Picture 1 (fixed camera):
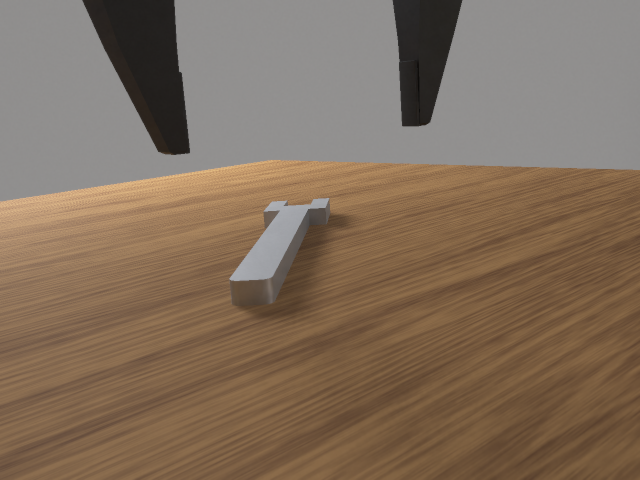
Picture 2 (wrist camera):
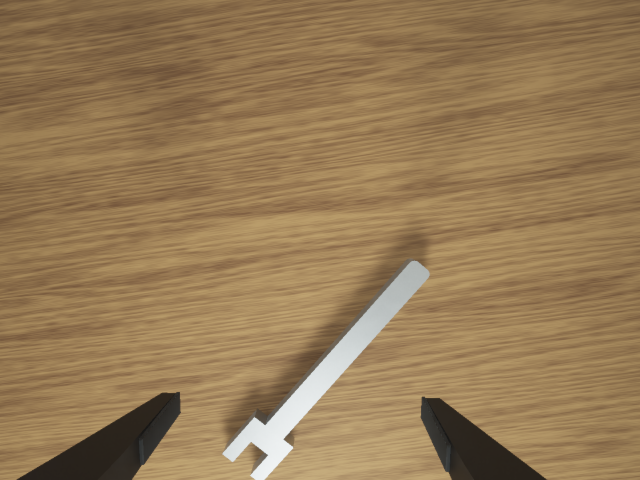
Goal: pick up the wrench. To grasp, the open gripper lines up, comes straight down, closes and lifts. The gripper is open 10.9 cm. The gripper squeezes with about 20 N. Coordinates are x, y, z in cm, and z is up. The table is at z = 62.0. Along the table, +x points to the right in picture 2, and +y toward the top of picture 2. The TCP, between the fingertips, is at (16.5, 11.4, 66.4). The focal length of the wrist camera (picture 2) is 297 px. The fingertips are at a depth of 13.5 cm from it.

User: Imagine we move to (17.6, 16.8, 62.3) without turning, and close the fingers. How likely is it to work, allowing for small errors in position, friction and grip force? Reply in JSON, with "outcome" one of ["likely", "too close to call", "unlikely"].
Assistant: {"outcome": "unlikely"}

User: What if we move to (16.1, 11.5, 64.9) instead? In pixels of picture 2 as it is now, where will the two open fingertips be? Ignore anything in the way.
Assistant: (187, 381) and (404, 385)

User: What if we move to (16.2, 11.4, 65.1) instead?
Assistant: (188, 385) and (407, 389)

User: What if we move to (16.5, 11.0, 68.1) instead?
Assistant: (159, 440) and (435, 446)
